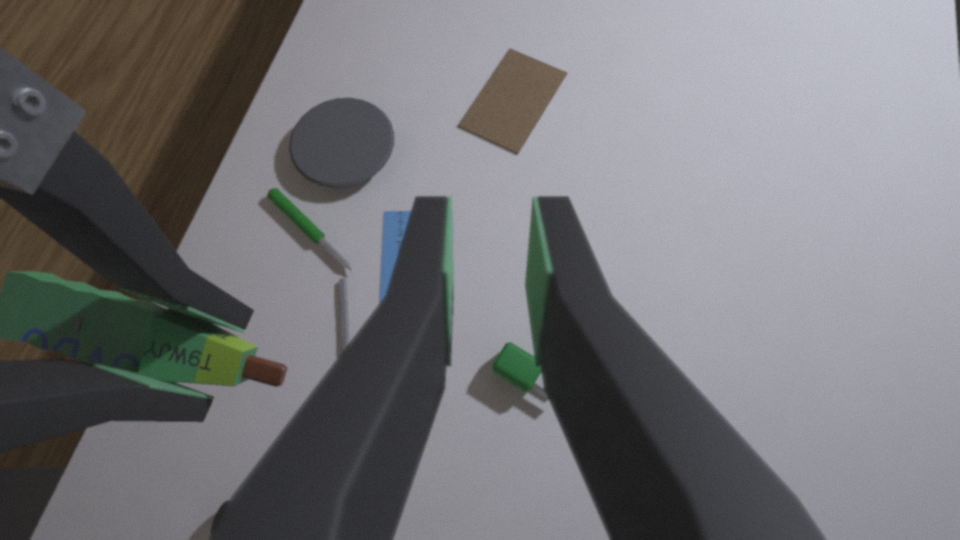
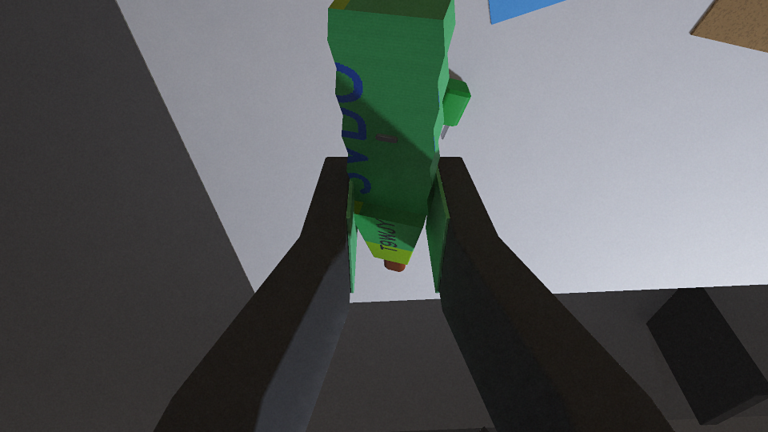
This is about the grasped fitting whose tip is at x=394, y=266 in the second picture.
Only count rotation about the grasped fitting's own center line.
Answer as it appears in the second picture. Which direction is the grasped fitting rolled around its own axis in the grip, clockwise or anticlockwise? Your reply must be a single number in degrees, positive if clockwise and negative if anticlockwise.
17
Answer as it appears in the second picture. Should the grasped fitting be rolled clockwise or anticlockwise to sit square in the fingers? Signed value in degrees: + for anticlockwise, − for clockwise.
17
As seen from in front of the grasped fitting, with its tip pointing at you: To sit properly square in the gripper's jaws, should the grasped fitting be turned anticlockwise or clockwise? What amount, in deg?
Clockwise, 17°
